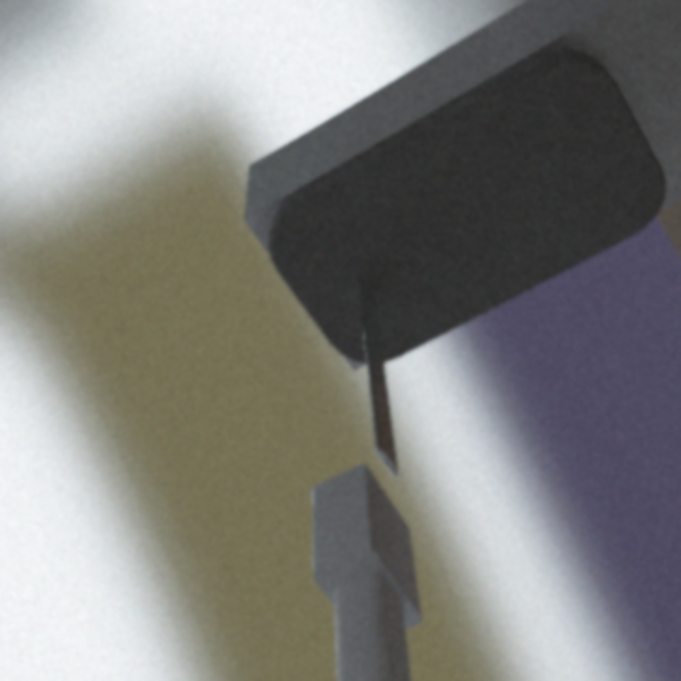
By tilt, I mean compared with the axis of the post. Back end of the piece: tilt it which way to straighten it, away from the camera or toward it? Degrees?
Away from the camera, 2.1°

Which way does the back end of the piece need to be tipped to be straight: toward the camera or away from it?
The back end needs to be tipped away from the camera.

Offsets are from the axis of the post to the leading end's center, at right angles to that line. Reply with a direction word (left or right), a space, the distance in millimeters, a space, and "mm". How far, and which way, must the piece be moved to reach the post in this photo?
right 5 mm

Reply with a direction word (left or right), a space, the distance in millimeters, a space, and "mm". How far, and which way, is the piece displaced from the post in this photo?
left 5 mm

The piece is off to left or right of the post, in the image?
Left

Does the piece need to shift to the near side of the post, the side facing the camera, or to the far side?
near
